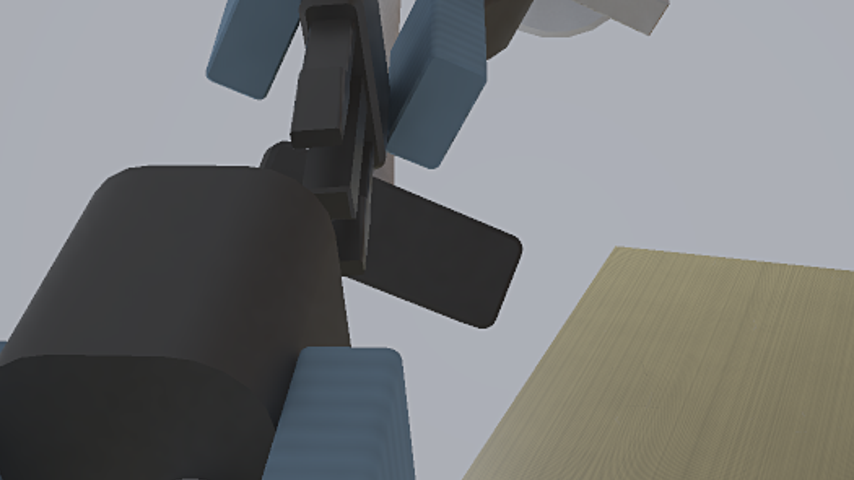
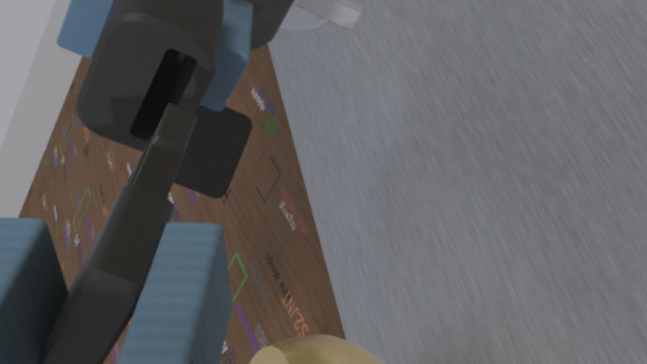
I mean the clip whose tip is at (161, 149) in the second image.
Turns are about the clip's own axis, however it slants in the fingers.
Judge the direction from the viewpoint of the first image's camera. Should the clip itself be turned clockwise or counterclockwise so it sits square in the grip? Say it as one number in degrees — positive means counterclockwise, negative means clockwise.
-31

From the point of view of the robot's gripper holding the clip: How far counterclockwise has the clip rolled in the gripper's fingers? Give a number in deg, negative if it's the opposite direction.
-31
